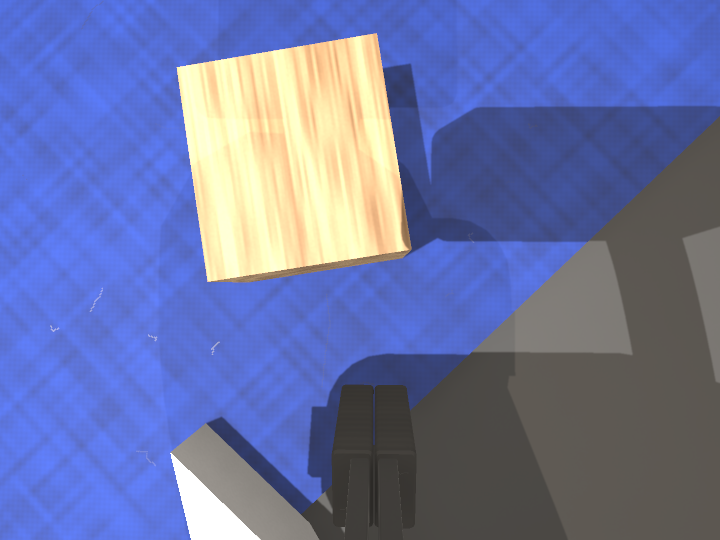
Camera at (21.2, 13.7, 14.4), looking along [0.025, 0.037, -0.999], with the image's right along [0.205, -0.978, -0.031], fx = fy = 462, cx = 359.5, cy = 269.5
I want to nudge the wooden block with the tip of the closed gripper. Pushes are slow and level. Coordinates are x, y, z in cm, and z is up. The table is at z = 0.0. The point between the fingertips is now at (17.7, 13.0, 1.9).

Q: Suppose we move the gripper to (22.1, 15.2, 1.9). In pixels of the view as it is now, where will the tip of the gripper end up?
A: (328, 238)

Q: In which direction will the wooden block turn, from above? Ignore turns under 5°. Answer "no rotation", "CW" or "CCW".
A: no rotation

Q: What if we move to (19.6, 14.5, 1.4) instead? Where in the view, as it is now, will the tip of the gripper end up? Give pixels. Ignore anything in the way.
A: (334, 335)

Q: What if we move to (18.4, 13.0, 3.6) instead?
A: (379, 409)

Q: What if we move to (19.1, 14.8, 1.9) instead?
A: (317, 353)

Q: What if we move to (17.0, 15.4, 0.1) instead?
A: (291, 406)
